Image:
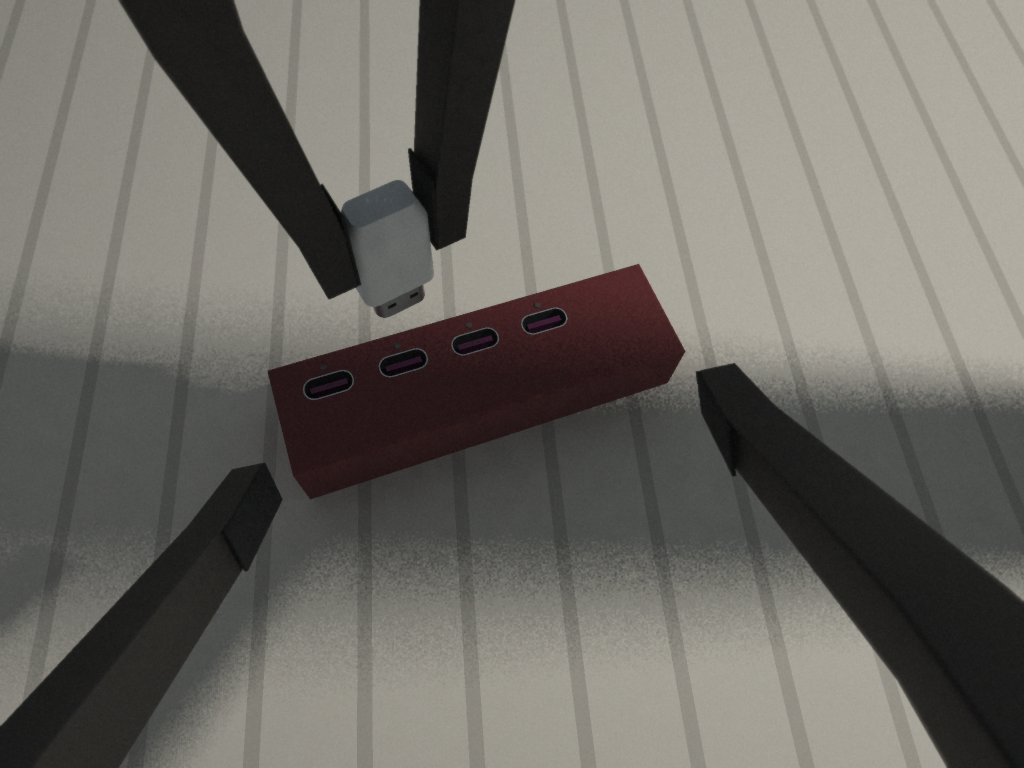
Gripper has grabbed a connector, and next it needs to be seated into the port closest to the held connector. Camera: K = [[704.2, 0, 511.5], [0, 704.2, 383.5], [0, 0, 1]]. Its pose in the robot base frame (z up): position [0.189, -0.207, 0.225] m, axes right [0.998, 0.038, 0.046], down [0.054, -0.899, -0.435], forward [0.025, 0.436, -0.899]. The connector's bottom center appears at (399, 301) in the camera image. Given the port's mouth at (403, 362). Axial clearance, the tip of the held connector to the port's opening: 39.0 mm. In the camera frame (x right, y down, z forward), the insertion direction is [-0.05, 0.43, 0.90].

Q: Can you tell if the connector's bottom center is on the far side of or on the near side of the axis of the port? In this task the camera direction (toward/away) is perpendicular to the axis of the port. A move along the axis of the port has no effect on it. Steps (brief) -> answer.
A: Bottom at (399, 301), port at (403, 362)
Gap along the axis ≈ 39.0 mm
Pushed straight in, it lands at (411, 367)
Its miss has a component of 6.3 px to the near side
Scale that way ≈ 2.79 px/mm
Offset = 6.3 / 2.79 = 2.3 mm
Answer: near side
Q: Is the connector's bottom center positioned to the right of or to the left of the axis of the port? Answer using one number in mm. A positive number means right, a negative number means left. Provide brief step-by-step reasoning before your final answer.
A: Bottom at (399, 301), port at (403, 362)
Gap along the axis ≈ 39.0 mm
Pushed straight in, it lands at (411, 367)
Its miss has a component of 7.0 px right
Scale that way ≈ 3.18 px/mm
Offset = 7.0 / 3.18 = 2.2 mm
Answer: 2.2
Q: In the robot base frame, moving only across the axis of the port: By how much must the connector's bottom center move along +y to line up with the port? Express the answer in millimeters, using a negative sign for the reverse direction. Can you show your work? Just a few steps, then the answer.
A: Move right ≈ -2.2 mm, along [0.96, 0.26, 0.00]
Move to the far side ≈ 2.2 mm, along [-0.26, 0.96, 0.00]
y: -2.2 × 0.26 + 2.2 × 0.96 = 1.5 mm
Answer: 1.5
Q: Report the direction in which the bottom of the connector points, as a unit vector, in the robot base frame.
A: [0.01, 0.02, -1.00]
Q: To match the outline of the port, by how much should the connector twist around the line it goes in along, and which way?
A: Clockwise, 11°.
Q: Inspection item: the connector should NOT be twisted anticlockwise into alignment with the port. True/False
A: True
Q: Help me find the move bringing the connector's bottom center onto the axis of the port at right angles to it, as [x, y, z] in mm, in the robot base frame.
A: [-2.7, 1.6, 0.0]
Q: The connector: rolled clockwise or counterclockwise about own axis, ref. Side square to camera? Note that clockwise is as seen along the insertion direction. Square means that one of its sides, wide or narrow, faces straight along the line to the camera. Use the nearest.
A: counterclockwise
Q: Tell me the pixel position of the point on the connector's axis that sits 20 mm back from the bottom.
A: (390, 257)
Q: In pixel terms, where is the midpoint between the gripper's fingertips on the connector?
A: (389, 252)
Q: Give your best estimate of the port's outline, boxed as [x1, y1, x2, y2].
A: [380, 349, 426, 376]
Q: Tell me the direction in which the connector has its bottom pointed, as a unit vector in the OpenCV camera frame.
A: [-0.03, 0.42, 0.91]
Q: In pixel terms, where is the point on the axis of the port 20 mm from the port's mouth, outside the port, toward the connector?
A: (397, 331)
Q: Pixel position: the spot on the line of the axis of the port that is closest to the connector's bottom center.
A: (389, 295)
